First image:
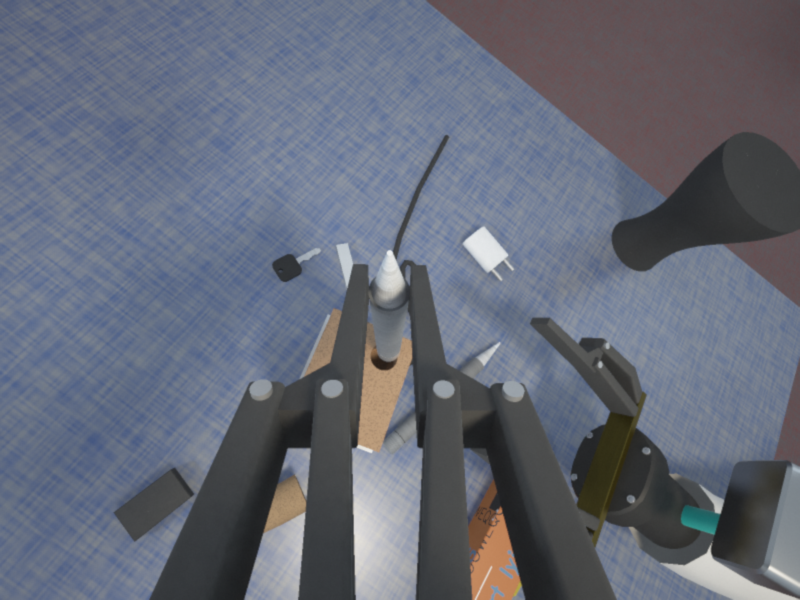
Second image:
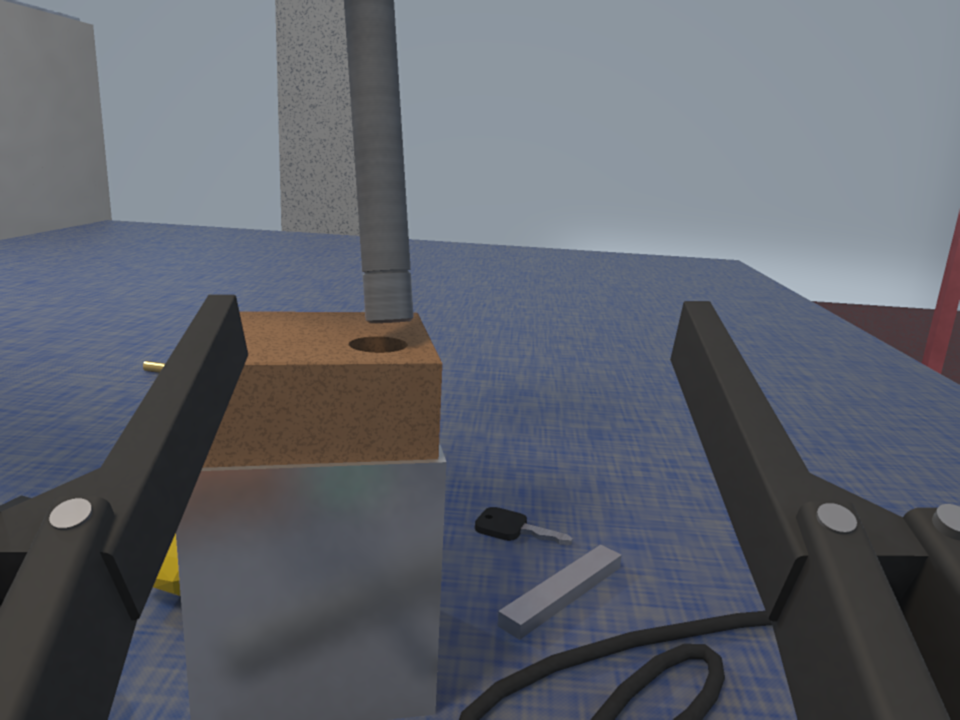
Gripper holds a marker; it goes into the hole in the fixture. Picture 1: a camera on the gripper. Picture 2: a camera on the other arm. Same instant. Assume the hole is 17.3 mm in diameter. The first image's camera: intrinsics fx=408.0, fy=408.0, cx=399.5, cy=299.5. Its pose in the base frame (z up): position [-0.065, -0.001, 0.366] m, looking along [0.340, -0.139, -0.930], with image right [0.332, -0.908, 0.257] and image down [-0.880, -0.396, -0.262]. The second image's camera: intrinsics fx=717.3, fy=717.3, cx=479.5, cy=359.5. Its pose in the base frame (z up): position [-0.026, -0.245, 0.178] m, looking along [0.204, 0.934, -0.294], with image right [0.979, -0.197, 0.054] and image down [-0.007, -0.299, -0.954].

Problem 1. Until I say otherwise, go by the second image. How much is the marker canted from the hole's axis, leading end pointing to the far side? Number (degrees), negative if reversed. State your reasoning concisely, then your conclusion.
If it were straight, the marker would be seen about 76° from end-on
It's seen about 88° from end-on
Its tail end leans 88 - 76 = 12° to the far side, so its leading end points to the near side
Answer: -12
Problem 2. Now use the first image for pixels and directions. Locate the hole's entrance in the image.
[384, 356]
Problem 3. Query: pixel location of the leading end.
[388, 350]
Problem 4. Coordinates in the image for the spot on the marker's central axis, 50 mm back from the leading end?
[388, 333]
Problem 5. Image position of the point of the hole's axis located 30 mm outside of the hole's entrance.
[396, 349]
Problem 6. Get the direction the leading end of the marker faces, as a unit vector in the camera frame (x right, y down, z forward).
[-0.03, 0.29, 0.96]
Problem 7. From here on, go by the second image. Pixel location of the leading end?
[389, 322]
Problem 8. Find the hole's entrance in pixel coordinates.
[378, 344]
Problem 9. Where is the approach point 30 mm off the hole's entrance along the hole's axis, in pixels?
[379, 241]
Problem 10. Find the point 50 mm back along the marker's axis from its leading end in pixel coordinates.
[378, 146]
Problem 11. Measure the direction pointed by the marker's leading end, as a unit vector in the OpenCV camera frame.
[0.05, 0.99, 0.09]
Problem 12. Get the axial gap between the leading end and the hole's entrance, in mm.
6.7 mm
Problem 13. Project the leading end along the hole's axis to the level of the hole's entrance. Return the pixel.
[389, 344]
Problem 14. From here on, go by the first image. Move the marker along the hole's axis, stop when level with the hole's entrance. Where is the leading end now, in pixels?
[386, 351]
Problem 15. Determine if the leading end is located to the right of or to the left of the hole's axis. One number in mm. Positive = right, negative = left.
1.2
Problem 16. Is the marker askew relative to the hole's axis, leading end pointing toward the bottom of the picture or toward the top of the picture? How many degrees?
down, 1 degree
